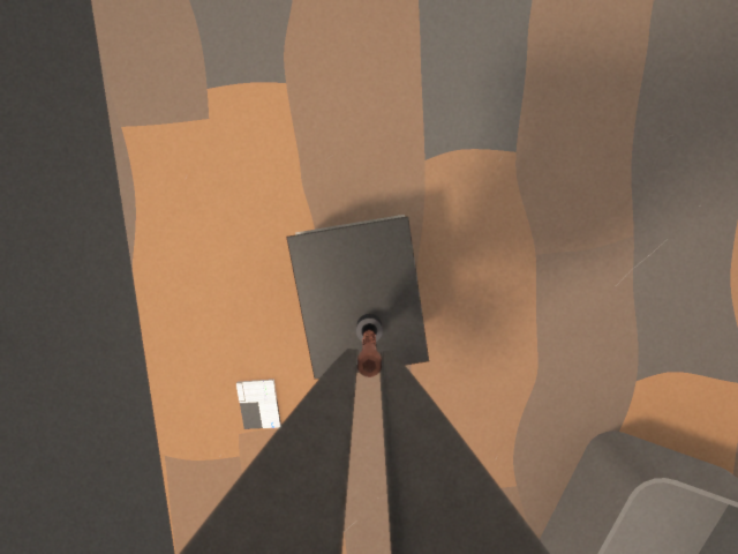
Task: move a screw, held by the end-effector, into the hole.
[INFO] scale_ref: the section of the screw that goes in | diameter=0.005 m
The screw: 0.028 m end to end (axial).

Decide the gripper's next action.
It's lined up and straight, so guide it straight in.
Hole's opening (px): (369, 331)
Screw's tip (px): (369, 336)
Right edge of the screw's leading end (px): (375, 336)
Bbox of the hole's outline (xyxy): [361, 323, 377, 338]
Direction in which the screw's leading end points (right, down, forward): [0.00, -0.14, 0.99]
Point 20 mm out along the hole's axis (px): (369, 348)
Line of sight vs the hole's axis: 17°
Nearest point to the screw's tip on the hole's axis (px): (369, 335)
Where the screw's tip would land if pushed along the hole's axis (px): (369, 331)
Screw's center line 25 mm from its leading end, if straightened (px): (369, 361)
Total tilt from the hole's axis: 0°
